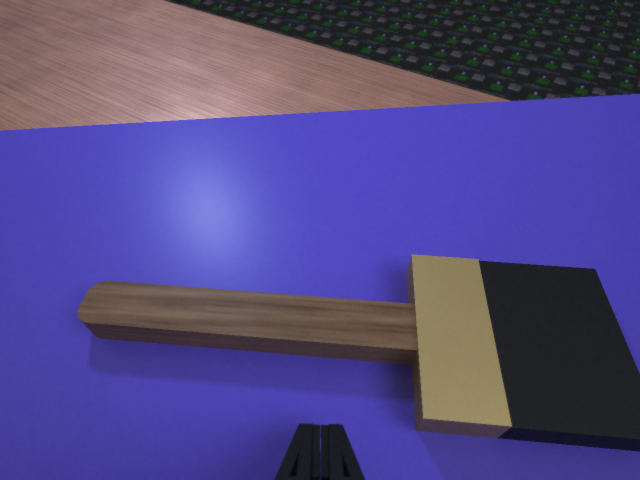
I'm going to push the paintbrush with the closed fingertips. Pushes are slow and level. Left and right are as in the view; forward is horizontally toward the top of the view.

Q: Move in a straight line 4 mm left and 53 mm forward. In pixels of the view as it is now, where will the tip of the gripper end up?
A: (310, 293)

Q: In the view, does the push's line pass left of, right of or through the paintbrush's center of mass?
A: Left of it

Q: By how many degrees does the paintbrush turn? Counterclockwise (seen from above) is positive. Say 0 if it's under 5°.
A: -17
